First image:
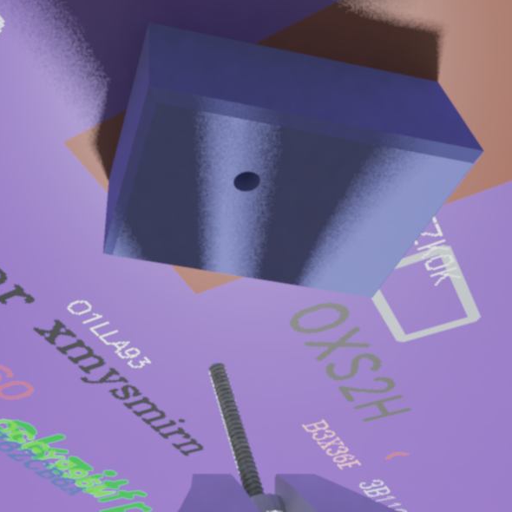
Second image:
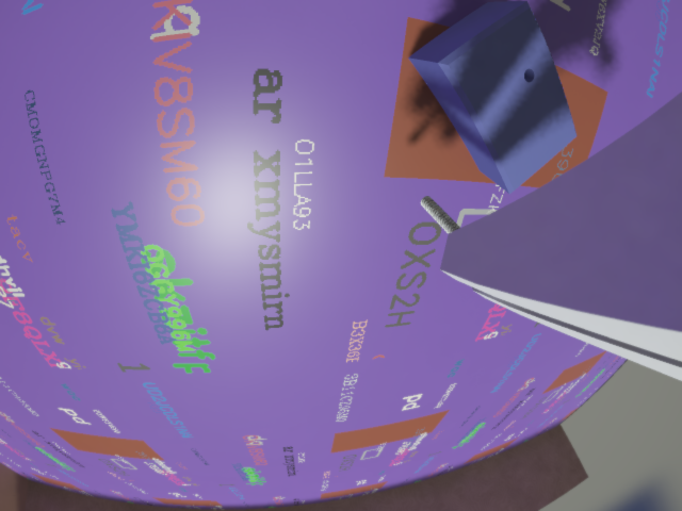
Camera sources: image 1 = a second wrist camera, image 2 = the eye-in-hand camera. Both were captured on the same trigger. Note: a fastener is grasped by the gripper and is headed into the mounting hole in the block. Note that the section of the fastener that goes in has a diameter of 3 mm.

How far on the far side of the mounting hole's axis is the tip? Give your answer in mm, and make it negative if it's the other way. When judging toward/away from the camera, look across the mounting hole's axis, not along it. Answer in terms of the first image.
+40.5
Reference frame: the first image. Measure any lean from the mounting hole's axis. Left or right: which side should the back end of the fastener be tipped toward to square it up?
Left
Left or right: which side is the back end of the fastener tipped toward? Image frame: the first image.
Right
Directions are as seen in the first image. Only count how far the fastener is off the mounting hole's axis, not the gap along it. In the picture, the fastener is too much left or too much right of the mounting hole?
Too much left
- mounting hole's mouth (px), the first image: (246, 181)
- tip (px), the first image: (216, 367)
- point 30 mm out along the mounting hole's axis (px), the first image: (285, 394)
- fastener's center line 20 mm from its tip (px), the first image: (252, 484)
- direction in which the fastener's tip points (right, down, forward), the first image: [-0.15, -0.63, 0.76]
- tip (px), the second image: (425, 200)
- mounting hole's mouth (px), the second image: (529, 75)
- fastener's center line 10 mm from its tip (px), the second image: (449, 225)
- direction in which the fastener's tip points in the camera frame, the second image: [-0.35, -0.65, 0.68]
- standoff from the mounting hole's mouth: 1.3 mm
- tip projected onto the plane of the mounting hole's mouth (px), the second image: (423, 198)
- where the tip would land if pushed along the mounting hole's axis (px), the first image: (215, 360)
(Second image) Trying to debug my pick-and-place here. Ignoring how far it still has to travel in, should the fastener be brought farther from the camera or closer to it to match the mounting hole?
Farther
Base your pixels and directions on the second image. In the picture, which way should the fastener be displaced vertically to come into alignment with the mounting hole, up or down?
Up
